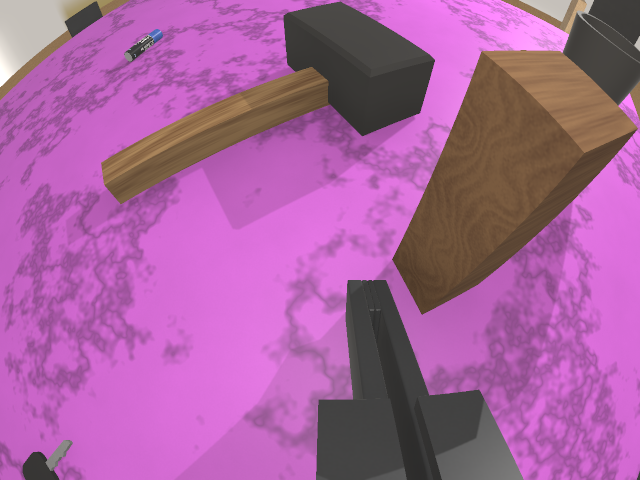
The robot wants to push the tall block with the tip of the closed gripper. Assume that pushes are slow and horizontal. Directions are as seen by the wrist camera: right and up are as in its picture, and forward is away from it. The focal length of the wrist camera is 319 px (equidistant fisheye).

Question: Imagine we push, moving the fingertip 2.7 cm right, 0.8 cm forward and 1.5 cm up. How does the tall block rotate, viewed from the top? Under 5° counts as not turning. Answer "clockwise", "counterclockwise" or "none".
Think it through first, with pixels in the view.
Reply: The push goes from (365, 300) to (418, 265).
In the view, it goes mostly right.
The center of mass is at (485, 213). Projected to the push's height, it's at (444, 263).
The push's line passes above the center of mass.
Pushing right, above the center of mass, turns it clockwise.
Answer: clockwise

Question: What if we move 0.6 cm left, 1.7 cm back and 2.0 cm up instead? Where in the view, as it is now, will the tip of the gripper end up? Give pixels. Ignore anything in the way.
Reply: (357, 257)
